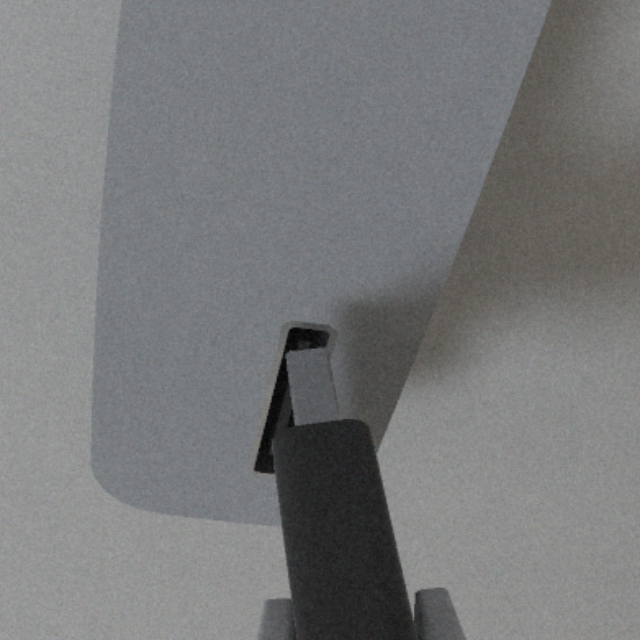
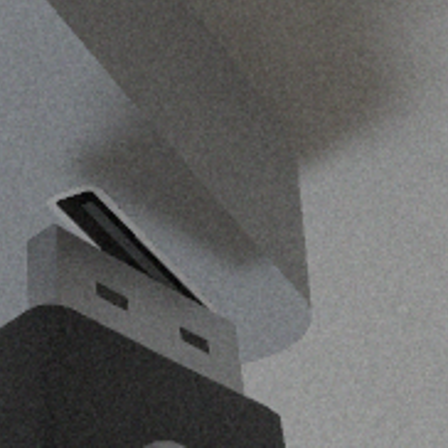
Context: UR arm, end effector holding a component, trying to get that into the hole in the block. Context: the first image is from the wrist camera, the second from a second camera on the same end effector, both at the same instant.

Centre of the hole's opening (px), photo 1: [288, 407]
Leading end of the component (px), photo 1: [314, 430]
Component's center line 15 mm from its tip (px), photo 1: [334, 545]
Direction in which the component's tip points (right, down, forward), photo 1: [-0.17, -0.59, 0.79]
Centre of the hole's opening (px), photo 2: [137, 260]
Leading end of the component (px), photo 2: [135, 285]
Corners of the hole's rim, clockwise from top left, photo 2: [53, 201], [90, 188], [212, 312], [177, 322]
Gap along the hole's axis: 6 mm
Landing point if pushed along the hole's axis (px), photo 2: [135, 235]
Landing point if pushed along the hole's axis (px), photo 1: [313, 387]
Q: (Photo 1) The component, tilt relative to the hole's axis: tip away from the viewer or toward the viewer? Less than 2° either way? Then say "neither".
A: neither
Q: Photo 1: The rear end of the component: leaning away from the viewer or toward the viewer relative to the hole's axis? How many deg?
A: 0°
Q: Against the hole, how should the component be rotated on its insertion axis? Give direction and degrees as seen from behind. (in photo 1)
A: Clockwise 15°
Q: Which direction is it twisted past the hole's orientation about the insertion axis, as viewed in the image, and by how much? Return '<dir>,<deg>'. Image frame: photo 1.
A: counterclockwise,15
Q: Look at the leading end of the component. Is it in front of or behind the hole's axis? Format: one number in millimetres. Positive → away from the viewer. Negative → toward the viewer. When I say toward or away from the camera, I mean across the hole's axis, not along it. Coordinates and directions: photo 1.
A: -4
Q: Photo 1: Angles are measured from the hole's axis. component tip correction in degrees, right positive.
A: 5
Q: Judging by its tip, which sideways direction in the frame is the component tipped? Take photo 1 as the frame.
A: Left
